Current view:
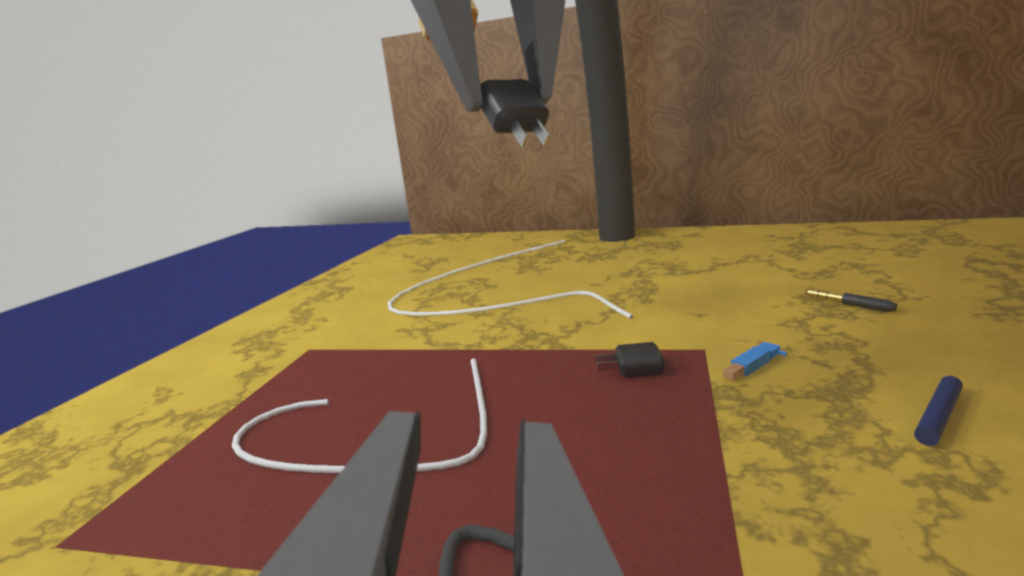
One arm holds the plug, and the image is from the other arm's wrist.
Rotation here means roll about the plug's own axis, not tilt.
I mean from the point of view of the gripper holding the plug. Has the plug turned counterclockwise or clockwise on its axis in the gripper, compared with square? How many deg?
Counterclockwise, 6°
